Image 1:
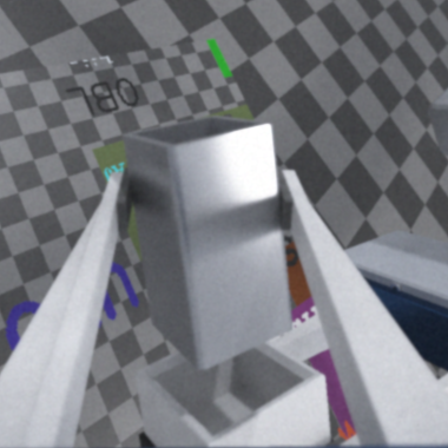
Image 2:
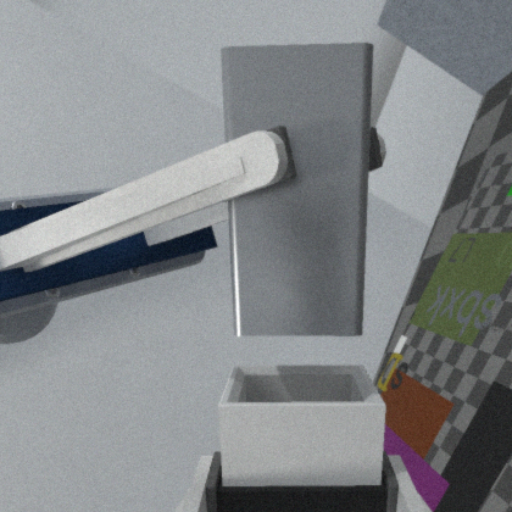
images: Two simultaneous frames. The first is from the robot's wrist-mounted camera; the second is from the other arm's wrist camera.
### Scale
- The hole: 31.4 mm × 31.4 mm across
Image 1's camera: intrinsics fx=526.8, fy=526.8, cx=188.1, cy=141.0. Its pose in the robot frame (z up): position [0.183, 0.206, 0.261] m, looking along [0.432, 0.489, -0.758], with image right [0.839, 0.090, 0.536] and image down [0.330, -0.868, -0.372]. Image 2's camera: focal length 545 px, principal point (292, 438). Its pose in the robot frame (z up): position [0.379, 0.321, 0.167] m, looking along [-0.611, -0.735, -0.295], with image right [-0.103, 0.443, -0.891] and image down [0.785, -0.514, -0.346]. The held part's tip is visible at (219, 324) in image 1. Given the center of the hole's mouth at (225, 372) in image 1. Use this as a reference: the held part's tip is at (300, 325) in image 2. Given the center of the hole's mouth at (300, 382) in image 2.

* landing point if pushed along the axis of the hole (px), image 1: (225, 372)
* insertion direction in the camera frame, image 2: [0.00, 0.93, 0.36]
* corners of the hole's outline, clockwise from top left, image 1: (151, 371), (235, 330), (304, 374), (212, 429)
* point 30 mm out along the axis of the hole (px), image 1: (212, 275)
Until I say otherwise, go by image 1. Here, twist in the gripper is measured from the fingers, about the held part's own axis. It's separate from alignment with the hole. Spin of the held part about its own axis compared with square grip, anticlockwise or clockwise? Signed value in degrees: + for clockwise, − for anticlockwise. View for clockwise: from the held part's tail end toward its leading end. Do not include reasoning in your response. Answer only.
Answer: -28
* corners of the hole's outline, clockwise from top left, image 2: (245, 368), (352, 367), (367, 399), (236, 399)
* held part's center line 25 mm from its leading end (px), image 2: (300, 219)
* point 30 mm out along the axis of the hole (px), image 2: (300, 263)
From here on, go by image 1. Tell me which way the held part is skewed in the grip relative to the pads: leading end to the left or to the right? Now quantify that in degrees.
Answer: 7 degrees right
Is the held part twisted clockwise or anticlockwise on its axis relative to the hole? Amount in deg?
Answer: 4 degrees clockwise
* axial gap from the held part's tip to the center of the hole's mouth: 15 mm
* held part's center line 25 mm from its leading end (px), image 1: (208, 241)
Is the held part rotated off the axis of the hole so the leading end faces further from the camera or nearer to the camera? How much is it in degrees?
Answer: 0 degrees
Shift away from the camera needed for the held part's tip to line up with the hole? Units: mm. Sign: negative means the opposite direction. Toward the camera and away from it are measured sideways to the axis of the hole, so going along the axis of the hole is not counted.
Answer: 0
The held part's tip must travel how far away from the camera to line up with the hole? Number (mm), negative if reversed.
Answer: 0
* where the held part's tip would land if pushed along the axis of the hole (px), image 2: (300, 382)
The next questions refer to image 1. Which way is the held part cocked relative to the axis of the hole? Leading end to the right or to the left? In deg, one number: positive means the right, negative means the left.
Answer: 0
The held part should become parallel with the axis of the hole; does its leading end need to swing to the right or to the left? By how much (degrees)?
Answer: 0 degrees
